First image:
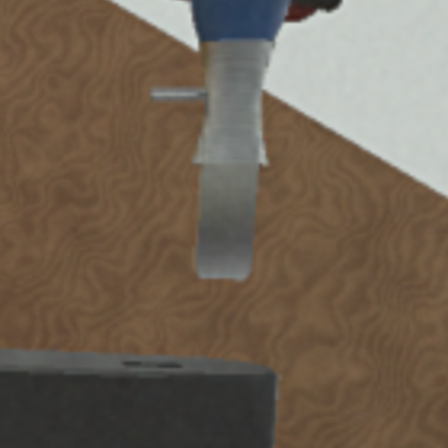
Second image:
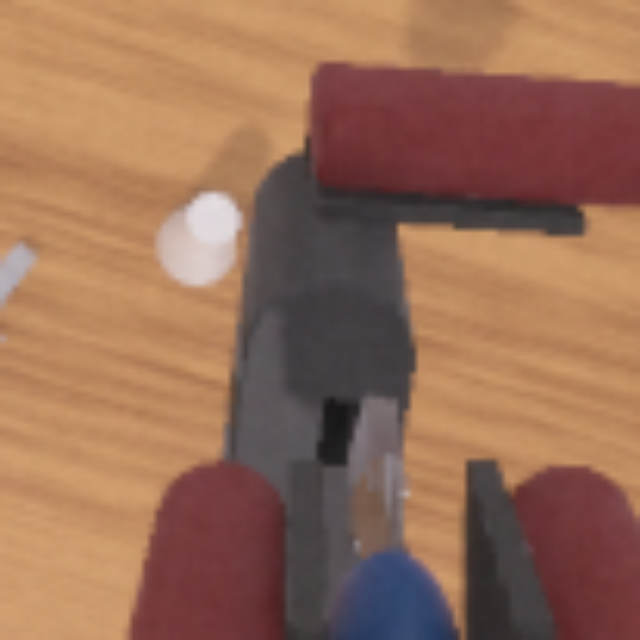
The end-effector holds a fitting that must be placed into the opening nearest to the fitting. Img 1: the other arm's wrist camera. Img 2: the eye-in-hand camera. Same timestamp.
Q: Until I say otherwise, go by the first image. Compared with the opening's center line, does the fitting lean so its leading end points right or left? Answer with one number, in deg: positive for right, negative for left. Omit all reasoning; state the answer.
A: 0

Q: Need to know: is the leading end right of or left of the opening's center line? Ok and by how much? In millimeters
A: Right, 7.5 mm

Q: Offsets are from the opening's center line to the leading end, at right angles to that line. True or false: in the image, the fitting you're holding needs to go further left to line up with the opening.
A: True

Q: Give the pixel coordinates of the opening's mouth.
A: (151, 364)

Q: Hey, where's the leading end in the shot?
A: (221, 278)

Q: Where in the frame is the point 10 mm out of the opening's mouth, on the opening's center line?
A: (156, 285)

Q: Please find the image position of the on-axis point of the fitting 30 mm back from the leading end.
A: (237, 26)

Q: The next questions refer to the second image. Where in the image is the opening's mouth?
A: (339, 433)

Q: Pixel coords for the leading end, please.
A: (371, 423)

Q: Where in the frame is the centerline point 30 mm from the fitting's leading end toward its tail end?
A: (387, 614)

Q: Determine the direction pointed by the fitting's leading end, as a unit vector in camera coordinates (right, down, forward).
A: [0.05, -0.32, 0.95]

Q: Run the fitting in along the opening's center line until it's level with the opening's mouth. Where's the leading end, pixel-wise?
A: (367, 368)

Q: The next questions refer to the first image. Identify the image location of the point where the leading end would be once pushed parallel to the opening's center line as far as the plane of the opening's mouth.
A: (215, 369)

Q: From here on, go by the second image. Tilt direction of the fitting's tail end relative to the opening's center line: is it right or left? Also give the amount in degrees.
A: 0 degrees
